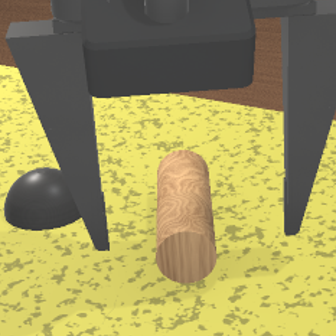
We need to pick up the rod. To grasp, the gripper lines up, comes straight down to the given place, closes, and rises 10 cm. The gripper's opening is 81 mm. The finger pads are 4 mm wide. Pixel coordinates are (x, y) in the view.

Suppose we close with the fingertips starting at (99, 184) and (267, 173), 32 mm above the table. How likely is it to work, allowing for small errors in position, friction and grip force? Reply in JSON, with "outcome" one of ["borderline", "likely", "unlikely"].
{"outcome": "unlikely"}
